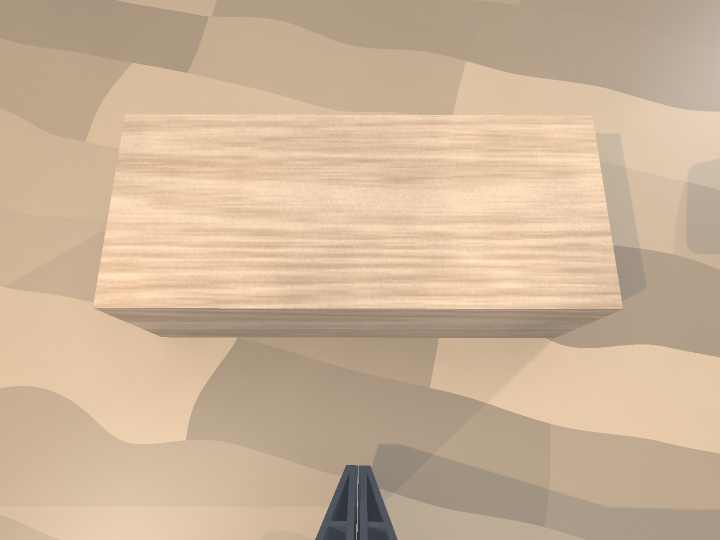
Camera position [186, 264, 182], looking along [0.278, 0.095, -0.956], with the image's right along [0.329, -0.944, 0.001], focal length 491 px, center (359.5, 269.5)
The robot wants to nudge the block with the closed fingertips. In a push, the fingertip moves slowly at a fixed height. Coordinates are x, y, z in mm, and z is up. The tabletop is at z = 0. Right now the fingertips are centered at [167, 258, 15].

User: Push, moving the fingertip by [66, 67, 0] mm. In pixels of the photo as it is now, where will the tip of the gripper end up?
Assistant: [245, 235]

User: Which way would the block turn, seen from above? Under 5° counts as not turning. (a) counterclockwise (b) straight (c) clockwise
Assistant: c
